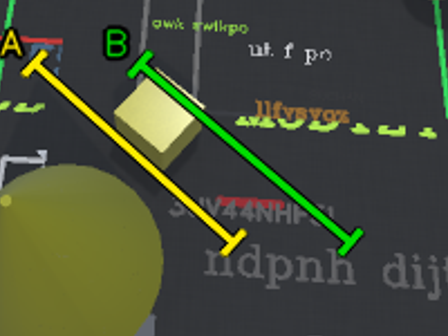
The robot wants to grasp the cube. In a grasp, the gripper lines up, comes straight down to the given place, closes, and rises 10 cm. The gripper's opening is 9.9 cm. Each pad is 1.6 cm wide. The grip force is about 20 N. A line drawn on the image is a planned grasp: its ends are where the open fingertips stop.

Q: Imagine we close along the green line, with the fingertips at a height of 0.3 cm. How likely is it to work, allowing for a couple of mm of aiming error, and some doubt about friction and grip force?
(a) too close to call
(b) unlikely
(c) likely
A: b
